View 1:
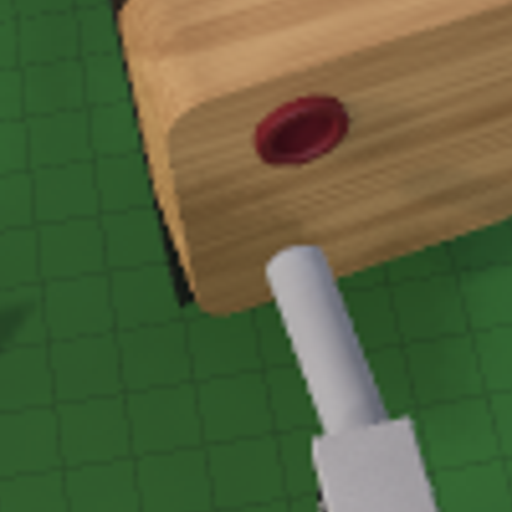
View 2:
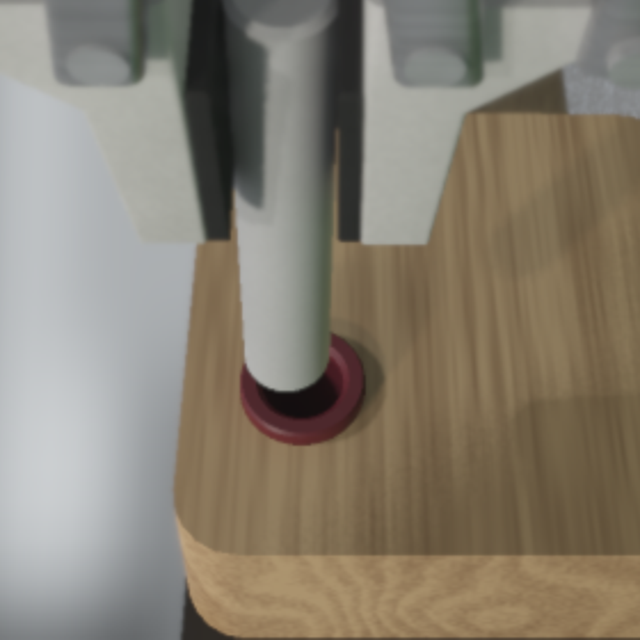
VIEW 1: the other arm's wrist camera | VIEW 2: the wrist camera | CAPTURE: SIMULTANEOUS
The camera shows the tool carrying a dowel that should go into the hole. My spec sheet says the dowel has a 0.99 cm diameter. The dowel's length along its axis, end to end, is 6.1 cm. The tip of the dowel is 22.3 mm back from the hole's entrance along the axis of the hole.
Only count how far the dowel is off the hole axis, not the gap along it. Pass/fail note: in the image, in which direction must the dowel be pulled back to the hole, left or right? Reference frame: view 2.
Right
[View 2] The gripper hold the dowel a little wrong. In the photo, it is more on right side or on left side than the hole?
Left side
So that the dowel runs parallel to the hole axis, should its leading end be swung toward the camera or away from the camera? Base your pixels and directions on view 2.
toward
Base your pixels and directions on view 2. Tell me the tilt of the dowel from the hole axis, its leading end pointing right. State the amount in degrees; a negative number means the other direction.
-1
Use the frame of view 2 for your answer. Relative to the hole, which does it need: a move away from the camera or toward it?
away
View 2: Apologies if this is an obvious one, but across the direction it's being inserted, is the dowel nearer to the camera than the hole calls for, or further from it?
nearer
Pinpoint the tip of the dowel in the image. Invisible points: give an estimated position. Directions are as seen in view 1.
(293,259)
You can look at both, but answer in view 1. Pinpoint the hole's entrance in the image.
(304,138)
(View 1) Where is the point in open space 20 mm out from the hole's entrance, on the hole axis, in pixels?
(346,231)
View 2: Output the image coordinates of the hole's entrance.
(302,378)
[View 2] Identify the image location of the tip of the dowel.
(287,356)
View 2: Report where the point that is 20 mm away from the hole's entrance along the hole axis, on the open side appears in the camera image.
(300,295)
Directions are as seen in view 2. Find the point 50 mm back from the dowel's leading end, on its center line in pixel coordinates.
(283,79)
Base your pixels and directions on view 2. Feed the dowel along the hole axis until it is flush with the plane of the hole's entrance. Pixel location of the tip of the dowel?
(291,447)
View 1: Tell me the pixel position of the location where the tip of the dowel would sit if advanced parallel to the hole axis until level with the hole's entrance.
(248,152)
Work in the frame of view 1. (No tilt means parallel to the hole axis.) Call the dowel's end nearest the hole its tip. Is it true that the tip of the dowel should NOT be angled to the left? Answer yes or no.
no
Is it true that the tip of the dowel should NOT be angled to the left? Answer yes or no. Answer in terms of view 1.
no
